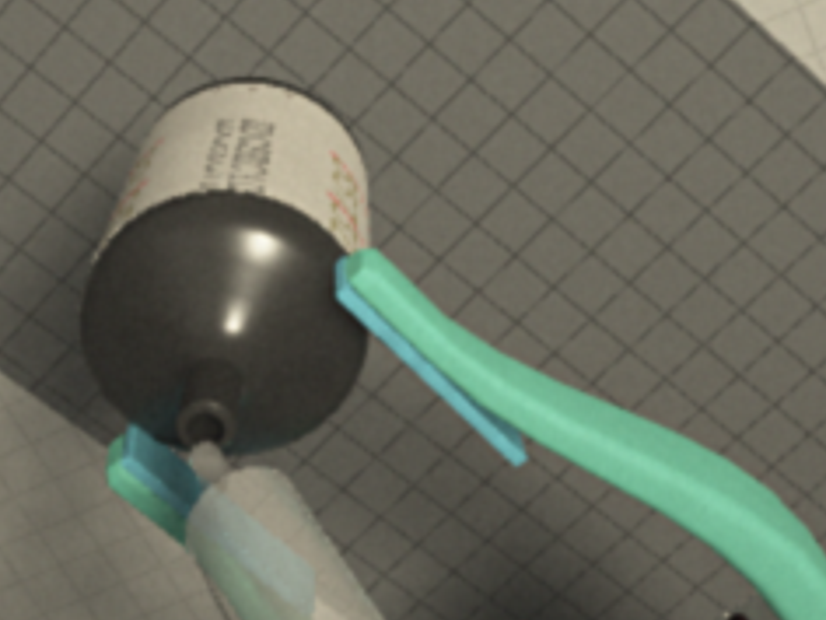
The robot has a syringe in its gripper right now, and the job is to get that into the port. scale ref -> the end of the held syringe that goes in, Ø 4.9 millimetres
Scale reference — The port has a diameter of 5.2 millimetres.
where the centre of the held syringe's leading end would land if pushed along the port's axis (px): (205, 443)
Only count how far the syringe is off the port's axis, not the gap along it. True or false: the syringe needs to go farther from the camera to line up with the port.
False
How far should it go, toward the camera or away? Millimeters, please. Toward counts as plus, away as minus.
+2 mm
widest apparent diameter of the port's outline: 39 px
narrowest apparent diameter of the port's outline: 33 px
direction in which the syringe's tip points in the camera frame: [-0.46, -0.32, 0.83]
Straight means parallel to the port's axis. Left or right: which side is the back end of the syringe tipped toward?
Right
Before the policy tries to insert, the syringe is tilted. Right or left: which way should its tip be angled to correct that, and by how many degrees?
Right, 27 degrees
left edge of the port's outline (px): (186, 425)
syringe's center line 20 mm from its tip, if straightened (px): (183, 561)
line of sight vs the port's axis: 36 deg
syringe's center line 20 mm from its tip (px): (263, 555)
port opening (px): (205, 429)
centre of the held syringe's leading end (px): (203, 455)
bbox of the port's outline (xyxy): [186, 412, 224, 445]
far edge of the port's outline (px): (202, 445)
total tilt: 27 deg
